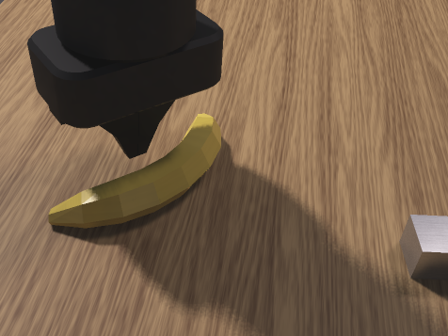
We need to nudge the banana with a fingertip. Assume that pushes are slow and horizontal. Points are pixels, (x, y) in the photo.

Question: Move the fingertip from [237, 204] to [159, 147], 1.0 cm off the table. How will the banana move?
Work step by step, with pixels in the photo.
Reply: In the photo, it goes mostly left.
The center of mass is at [163, 172].
The push's line passes above the center of mass.
Pushing left, above the center of mass, turns it counterclockwise.
Answer: It slides, and turns counterclockwise by about 35° (seen from above).
